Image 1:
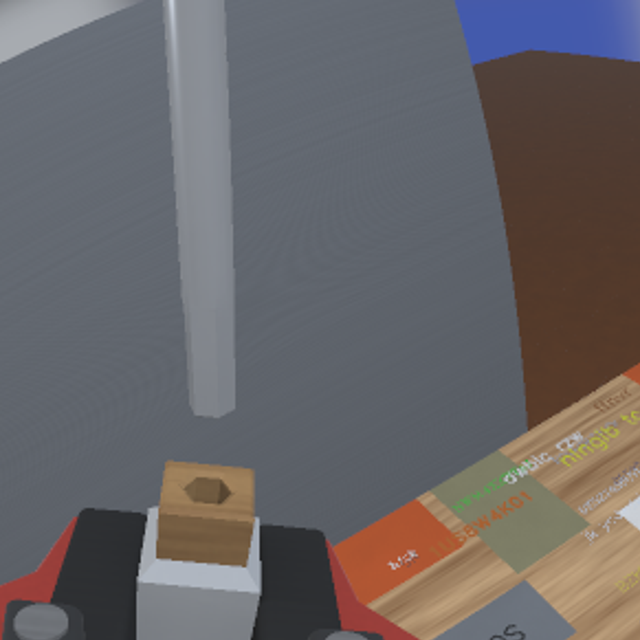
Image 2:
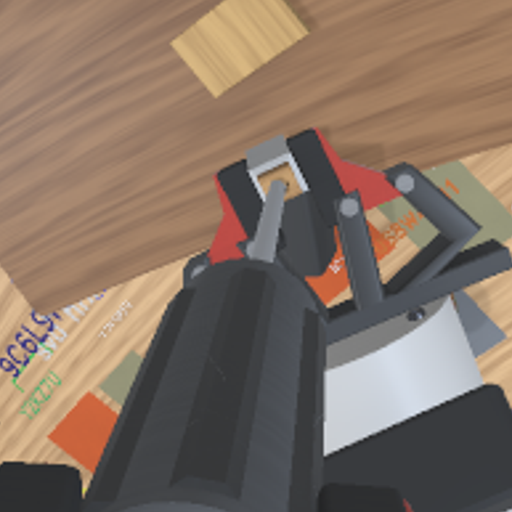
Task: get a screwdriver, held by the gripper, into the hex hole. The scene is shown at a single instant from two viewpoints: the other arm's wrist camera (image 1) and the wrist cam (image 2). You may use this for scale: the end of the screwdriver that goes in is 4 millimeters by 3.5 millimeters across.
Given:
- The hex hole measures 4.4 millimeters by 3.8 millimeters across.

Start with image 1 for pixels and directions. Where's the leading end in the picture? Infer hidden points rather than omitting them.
x=212, y=408

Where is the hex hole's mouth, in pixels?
x=208, y=486

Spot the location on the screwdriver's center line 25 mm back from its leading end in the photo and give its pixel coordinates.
x=199, y=107

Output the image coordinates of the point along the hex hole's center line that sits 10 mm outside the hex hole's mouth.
x=219, y=390

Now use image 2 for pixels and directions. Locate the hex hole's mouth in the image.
x=280, y=186

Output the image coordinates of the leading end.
x=277, y=187

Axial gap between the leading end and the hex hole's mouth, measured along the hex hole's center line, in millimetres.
7 mm

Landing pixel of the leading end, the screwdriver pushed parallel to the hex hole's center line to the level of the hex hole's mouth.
x=276, y=181

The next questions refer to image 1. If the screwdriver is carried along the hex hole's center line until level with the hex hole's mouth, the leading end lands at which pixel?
x=205, y=475

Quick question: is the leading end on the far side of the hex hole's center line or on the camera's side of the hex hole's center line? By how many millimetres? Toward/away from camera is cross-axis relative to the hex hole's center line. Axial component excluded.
far side, 2 mm

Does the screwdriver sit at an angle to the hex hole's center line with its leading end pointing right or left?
right

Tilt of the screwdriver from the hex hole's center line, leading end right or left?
right

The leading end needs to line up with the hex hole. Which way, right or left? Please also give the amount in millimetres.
0 mm

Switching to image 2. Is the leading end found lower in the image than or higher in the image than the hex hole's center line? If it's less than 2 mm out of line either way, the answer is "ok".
ok
